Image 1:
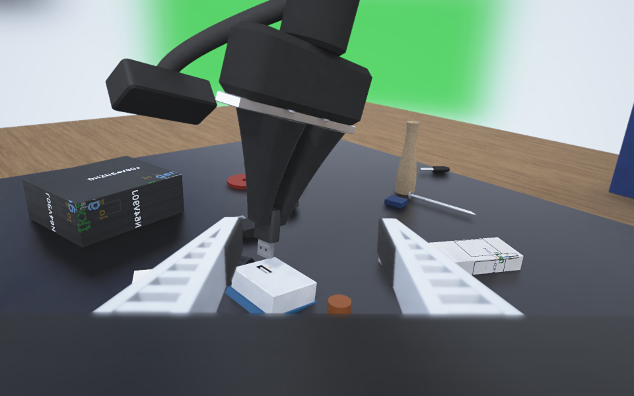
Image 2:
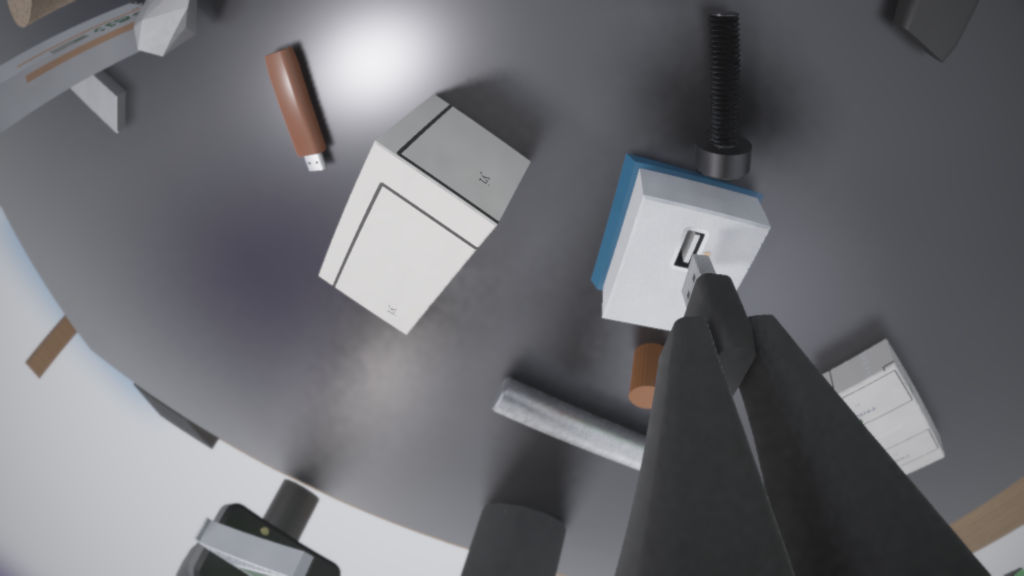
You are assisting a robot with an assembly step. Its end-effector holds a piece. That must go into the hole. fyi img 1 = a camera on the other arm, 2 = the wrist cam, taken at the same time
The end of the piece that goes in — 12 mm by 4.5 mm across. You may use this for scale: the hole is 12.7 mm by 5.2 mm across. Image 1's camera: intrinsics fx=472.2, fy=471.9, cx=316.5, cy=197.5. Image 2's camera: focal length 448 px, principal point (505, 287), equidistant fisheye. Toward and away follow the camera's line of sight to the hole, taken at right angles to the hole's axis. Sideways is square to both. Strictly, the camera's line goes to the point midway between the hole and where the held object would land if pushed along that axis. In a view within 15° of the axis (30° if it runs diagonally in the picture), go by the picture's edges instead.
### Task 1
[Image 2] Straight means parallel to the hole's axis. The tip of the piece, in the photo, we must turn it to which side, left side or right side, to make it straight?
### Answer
right

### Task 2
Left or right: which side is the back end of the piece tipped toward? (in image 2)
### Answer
Right

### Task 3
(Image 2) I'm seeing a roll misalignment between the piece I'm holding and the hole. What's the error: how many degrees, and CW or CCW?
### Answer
5° CCW

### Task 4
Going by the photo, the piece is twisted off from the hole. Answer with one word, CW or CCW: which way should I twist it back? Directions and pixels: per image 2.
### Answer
CW

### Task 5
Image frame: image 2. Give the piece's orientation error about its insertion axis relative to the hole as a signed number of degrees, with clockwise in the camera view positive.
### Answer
-5°

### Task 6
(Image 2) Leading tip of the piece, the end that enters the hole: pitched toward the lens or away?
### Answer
Away

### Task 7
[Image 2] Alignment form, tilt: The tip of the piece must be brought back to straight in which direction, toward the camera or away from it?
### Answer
The tip must be brought back 3° toward the camera.
